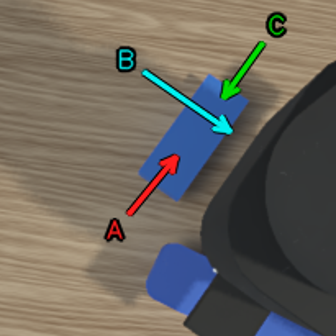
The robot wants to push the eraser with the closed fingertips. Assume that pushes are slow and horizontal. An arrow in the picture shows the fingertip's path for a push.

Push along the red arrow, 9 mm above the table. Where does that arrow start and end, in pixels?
From (129, 213) to (175, 157)

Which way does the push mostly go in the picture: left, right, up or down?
up

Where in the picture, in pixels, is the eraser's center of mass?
(192, 138)

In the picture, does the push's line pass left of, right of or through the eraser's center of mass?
Through it

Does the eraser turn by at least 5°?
No
